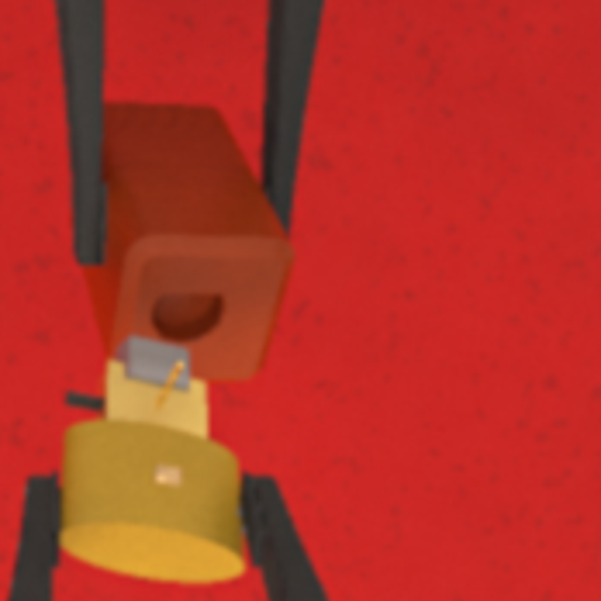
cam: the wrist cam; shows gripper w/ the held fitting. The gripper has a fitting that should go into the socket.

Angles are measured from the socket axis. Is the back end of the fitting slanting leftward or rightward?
It slants leftward.
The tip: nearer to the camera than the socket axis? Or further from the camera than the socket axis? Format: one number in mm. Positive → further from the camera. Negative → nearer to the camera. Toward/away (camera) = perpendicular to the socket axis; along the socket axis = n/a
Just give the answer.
-3.7
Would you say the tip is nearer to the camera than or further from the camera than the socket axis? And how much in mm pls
nearer, 3.7 mm
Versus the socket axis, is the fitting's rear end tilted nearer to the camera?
no
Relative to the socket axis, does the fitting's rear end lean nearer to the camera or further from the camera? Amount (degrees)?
further, 6°
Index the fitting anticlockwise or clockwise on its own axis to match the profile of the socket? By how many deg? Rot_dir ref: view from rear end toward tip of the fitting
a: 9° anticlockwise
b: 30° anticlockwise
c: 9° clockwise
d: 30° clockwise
a
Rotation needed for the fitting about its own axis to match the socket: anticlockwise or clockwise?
anticlockwise
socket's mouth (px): (188, 313)
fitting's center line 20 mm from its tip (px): (152, 454)
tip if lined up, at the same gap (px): (204, 356)
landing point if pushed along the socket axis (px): (138, 312)
